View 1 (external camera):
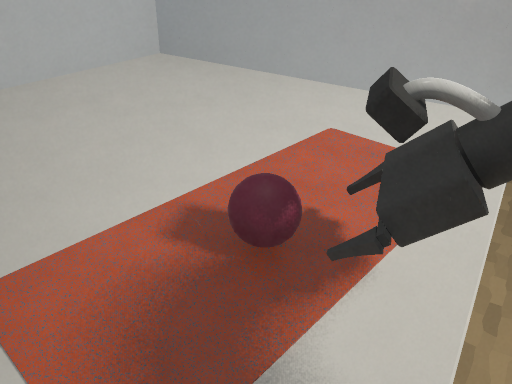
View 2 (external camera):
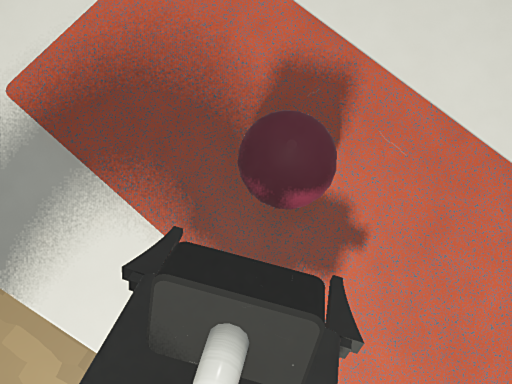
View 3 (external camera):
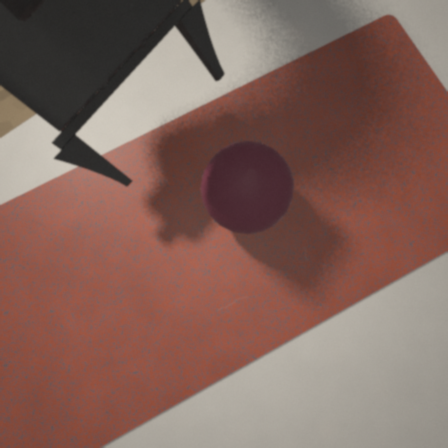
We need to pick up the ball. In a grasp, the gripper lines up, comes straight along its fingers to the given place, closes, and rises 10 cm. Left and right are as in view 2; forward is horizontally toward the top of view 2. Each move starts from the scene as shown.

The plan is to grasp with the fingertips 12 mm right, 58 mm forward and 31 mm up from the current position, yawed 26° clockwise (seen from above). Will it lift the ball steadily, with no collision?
No

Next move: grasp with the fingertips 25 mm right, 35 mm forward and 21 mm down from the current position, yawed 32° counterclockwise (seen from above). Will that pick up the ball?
No

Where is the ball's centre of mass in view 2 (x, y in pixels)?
(287, 160)
